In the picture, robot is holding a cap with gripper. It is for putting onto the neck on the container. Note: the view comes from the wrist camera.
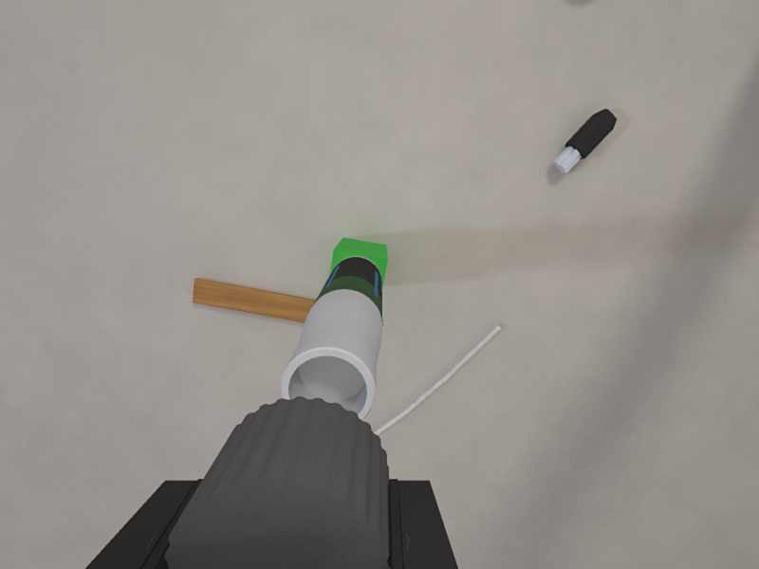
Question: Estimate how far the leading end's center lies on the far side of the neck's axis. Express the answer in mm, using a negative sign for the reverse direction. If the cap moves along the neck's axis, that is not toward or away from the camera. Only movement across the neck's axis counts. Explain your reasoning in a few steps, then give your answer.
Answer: Leading end at (306, 470), neck at (327, 392)
Gap along the axis ≈ 30.9 mm
Pushed straight on, it lands at (326, 393)
Its miss has a component of 2.0 px further from the camera
Scale that way ≈ 3.02 px/mm
Offset = 2.0 / 3.02 = 0.7 mm
=> 0.7
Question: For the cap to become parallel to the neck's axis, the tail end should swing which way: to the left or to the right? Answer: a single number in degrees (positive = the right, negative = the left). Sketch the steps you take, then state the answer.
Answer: Leading end at (306, 470)
20 mm back along its center line: (282, 560)
If it were straight, that would be at (282, 560)
The difference has a component of 0.3 px to the left
At about 6.15 px/mm, that's 0.3 / 6.15 = 0.0 mm
Its tail end leans asin(0.0 / 20) = 0° that way
=> 0
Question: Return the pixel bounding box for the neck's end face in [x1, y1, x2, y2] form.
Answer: [281, 349, 373, 431]
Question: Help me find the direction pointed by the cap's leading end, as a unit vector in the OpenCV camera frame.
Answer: [0.00, -0.25, 0.97]
